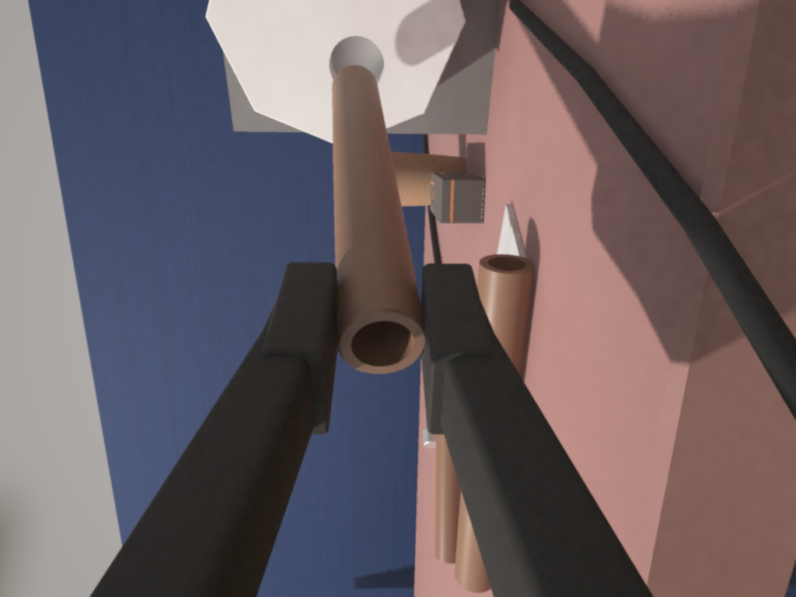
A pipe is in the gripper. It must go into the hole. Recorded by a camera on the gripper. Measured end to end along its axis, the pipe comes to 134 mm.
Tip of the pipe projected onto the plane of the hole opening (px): (356, 80)
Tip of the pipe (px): (354, 88)
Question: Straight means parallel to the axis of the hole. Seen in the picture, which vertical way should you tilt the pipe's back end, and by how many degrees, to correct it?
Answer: Up, 7°
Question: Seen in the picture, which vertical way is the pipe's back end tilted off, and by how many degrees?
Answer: Down, 7°
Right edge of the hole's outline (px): (384, 65)
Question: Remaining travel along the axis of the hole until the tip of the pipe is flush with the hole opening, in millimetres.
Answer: Can't tell exactly from nearly end-on: about 0 to 20 mm. A side view would help.
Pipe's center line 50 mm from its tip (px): (361, 148)
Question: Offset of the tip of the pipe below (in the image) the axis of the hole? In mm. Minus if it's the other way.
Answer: 5
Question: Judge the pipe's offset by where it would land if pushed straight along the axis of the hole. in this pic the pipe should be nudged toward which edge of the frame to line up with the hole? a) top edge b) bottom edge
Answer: a
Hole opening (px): (356, 65)
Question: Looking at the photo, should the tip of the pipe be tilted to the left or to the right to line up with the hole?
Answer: To the right.
